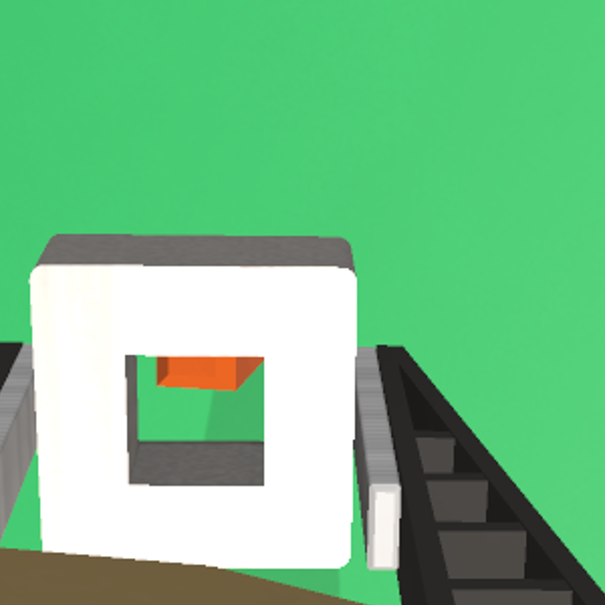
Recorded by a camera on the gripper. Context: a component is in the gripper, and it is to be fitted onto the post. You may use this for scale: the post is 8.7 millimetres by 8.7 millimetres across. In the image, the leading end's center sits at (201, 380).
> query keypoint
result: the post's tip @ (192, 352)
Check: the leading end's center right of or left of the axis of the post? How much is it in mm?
Right, 2.9 mm
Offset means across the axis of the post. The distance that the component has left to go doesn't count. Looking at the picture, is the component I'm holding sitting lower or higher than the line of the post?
lower
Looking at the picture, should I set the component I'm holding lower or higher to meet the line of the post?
higher
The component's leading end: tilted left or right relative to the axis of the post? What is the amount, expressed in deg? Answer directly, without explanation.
Left, 11°
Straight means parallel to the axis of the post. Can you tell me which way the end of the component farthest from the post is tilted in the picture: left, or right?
Right
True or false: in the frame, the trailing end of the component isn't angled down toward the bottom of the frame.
False
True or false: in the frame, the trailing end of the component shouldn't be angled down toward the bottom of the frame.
True
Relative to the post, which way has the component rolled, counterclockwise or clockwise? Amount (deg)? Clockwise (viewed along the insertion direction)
0°
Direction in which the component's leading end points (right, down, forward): [-0.02, -0.37, 0.93]
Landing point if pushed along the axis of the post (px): (219, 362)
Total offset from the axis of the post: 3.1 mm
